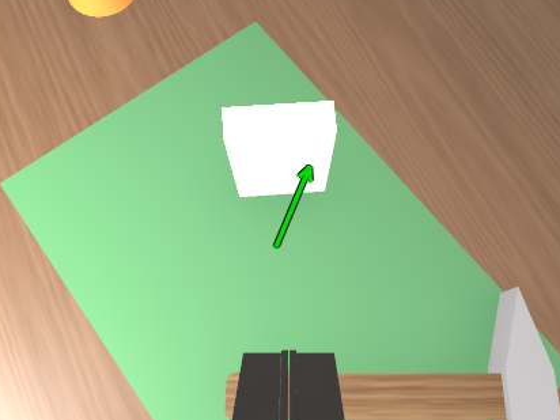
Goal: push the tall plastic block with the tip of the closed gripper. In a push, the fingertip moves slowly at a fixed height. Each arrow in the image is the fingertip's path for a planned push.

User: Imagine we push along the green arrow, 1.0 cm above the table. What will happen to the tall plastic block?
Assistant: It slides, and turns counterclockwise by about 35° (seen from above).
